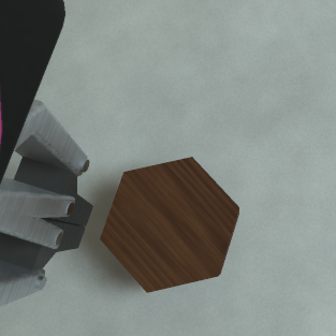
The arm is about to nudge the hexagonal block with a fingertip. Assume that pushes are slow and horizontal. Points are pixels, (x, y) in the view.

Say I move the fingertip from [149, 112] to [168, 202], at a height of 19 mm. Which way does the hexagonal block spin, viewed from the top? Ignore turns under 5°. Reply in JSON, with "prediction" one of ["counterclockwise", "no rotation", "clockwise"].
{"prediction": "no rotation"}
